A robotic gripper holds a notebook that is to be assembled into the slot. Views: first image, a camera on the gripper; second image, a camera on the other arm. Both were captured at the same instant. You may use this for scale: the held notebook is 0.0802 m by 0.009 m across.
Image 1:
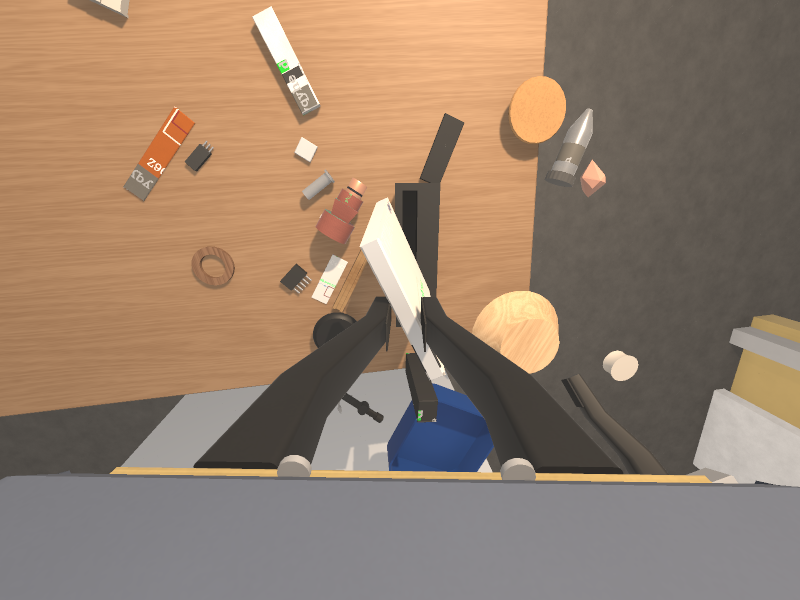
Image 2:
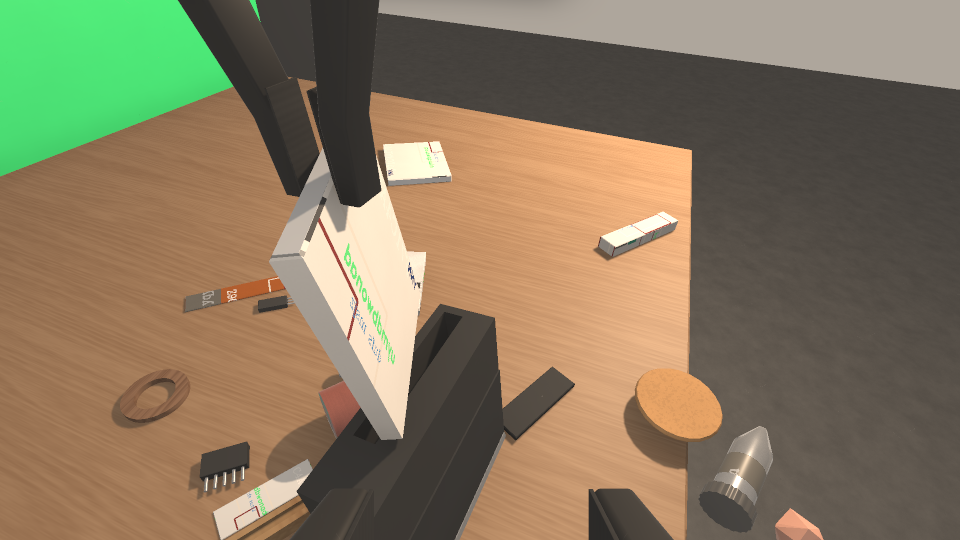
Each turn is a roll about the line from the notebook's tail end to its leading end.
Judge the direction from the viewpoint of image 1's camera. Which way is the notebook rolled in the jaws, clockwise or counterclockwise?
counterclockwise

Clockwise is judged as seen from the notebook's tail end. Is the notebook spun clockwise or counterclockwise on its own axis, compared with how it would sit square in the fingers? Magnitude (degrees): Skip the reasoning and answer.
23.8 deg counterclockwise

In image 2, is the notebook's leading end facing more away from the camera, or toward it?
away

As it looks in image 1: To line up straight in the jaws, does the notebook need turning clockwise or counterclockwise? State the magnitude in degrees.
23.8 deg clockwise
